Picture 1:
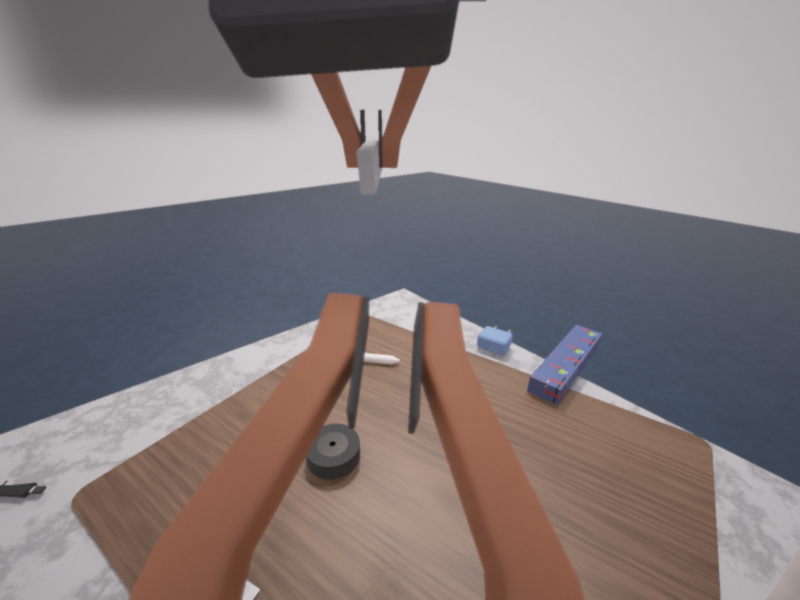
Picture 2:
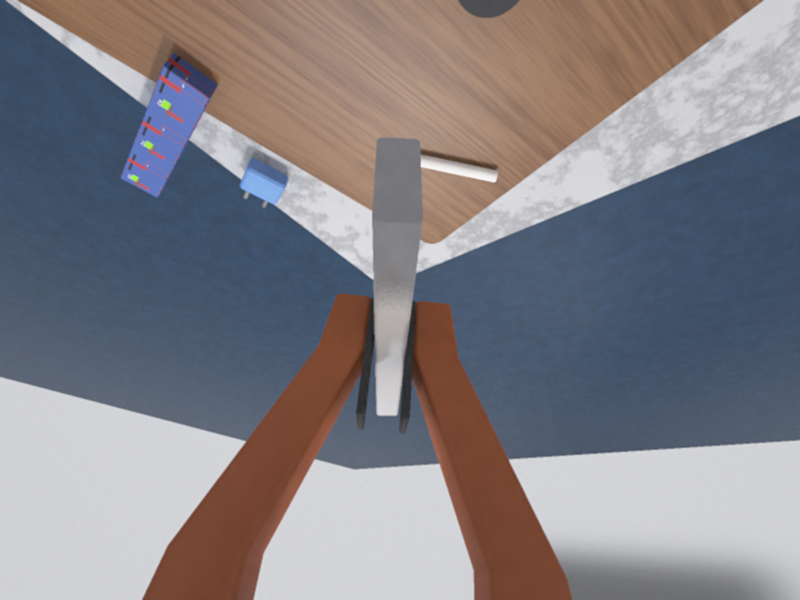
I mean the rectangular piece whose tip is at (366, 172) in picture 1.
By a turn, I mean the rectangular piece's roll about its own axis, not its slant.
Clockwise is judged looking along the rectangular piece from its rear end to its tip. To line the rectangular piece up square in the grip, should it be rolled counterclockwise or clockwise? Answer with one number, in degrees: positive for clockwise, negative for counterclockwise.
-4
